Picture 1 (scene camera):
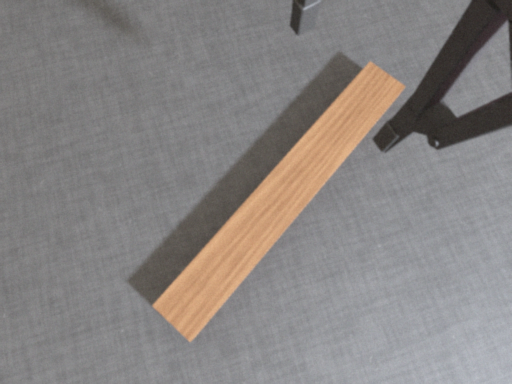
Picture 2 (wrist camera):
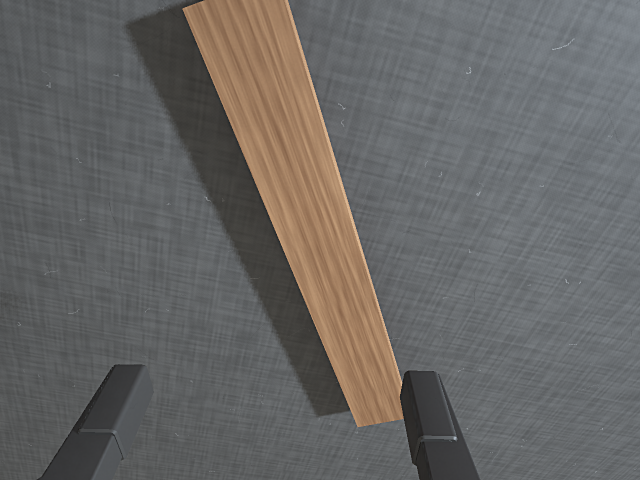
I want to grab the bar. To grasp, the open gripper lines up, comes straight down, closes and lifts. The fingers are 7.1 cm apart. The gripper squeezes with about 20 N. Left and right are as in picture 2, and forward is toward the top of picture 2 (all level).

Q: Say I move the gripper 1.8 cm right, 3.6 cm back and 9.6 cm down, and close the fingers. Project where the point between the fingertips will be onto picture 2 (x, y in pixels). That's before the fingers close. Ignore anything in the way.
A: (331, 279)

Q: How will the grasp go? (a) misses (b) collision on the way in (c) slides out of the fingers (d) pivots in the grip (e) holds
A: a

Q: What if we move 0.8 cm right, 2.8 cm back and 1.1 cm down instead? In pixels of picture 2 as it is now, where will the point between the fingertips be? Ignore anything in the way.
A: (308, 411)

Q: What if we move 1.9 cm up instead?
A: (269, 444)

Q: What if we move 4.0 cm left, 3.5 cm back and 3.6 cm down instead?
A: (191, 366)

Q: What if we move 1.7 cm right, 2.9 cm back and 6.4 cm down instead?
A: (331, 309)

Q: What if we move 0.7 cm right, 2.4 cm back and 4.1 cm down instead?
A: (308, 338)

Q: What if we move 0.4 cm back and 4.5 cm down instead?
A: (288, 291)

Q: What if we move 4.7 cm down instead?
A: (288, 280)
